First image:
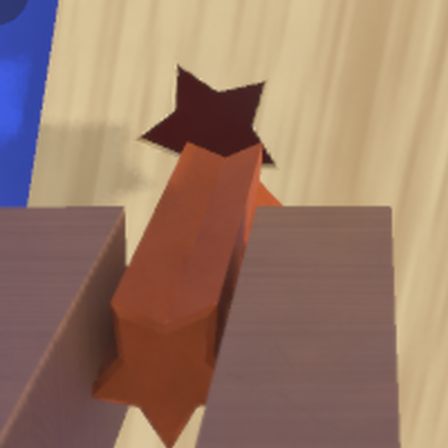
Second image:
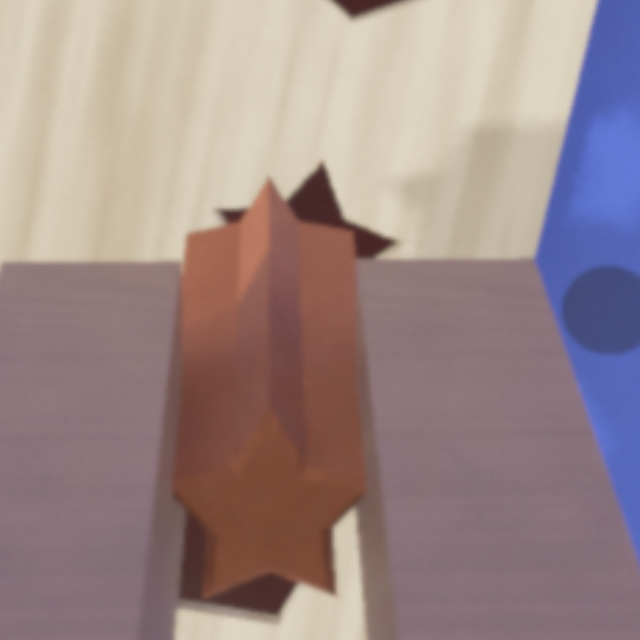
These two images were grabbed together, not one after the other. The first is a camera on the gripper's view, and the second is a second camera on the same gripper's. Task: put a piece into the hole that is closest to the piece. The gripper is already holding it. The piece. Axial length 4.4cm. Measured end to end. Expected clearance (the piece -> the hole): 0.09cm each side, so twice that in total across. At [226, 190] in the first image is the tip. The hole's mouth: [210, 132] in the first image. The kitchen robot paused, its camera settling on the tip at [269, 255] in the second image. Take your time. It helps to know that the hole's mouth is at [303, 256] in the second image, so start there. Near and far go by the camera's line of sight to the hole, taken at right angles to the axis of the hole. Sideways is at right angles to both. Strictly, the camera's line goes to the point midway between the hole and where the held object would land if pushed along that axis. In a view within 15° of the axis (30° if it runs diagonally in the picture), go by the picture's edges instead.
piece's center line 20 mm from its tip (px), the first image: [204, 257]
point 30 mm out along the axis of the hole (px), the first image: [172, 220]
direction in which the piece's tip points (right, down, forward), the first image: [-0.01, -0.21, 0.98]
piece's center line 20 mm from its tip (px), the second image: [269, 355]
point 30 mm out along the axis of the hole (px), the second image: [310, 405]
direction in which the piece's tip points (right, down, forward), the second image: [-0.02, -0.27, 0.96]
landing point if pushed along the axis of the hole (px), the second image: [269, 214]
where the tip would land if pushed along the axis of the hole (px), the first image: [235, 163]
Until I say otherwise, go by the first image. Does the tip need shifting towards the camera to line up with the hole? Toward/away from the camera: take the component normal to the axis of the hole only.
yes
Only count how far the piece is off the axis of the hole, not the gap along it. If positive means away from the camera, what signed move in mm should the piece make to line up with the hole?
-2.5 mm
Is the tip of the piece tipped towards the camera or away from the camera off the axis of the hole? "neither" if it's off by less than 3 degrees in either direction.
neither
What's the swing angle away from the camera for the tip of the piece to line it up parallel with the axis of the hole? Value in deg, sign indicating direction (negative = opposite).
0.0
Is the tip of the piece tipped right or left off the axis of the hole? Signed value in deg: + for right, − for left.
0.0
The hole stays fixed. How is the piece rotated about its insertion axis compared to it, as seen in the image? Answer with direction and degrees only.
counterclockwise 11.3 degrees
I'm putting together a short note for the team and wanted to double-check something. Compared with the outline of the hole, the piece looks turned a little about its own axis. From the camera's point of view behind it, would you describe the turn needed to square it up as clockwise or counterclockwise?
Clockwise
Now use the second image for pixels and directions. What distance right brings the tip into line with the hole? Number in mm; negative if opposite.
2.8
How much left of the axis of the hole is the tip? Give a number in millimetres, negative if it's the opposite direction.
2.8
